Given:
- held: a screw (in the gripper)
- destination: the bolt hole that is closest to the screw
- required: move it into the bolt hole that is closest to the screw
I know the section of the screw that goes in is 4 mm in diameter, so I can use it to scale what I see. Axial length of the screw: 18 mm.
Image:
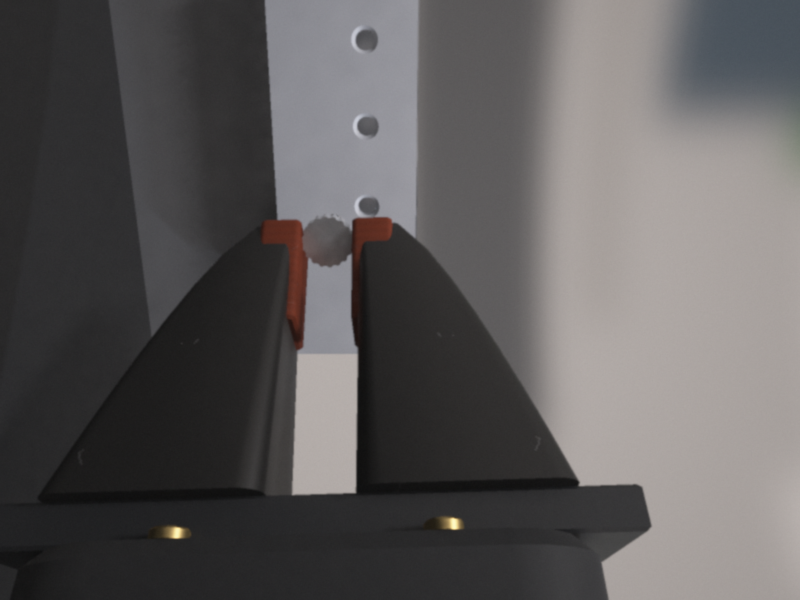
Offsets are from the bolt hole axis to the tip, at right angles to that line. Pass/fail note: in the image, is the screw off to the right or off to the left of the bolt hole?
Off to the left

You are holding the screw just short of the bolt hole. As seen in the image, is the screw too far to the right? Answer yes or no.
No

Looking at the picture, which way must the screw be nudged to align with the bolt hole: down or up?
Up

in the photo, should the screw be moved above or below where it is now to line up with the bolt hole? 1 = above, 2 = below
1

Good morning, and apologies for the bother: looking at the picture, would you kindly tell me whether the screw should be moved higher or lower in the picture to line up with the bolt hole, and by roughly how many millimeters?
Higher, by 0.7 mm
